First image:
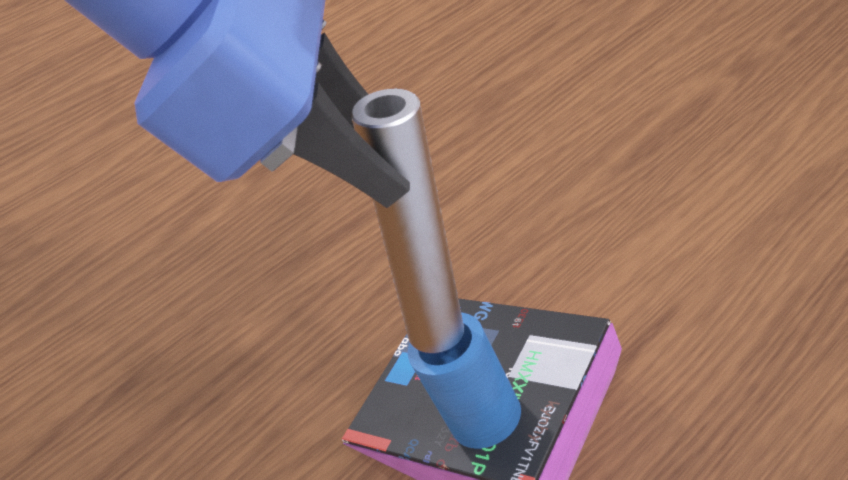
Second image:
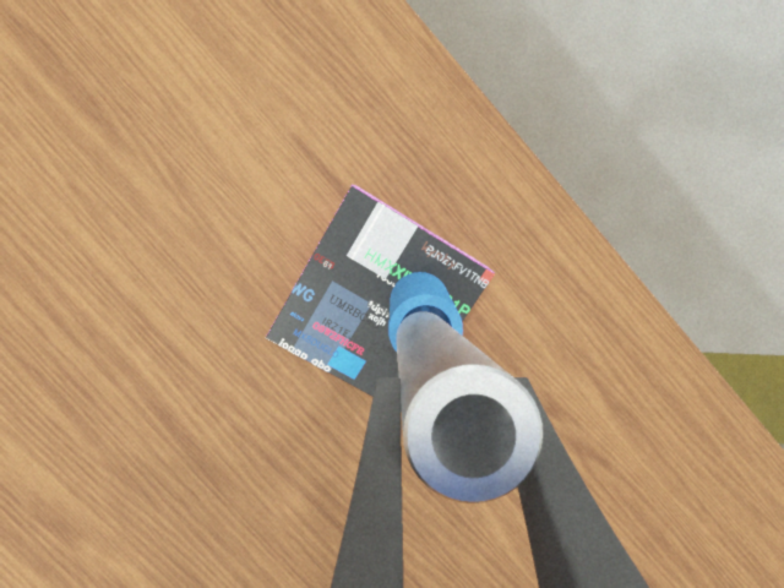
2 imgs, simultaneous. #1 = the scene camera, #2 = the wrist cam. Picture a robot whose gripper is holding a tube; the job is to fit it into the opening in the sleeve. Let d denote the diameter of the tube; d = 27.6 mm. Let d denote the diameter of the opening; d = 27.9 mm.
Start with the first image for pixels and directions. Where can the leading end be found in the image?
(435, 331)

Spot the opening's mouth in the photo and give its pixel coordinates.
(444, 342)

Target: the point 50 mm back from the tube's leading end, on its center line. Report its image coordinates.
(418, 254)

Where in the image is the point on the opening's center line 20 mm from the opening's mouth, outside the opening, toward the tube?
(429, 315)

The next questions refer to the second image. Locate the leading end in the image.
(423, 338)

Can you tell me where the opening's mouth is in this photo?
(425, 330)

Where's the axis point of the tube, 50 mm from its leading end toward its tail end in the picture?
(432, 357)

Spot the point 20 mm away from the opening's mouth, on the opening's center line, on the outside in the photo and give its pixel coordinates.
(428, 344)

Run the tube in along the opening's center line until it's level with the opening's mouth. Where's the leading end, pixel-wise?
(422, 333)

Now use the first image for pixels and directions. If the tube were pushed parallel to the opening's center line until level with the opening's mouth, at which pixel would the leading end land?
(441, 340)

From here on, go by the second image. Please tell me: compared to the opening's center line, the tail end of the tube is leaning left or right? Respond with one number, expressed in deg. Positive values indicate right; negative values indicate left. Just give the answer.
+3

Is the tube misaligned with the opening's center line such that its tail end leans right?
Yes

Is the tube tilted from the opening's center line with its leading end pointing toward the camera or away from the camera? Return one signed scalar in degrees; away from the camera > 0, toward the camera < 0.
+12

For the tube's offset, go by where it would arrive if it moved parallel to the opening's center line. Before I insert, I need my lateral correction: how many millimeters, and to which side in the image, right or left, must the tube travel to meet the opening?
2 mm, right

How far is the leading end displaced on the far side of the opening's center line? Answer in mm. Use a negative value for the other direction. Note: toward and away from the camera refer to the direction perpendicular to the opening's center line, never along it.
+1

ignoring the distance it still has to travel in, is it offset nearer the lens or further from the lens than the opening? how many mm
further from the lens, 1 mm

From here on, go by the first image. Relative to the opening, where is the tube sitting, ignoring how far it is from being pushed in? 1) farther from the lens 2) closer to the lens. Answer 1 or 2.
1

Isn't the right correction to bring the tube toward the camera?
Yes
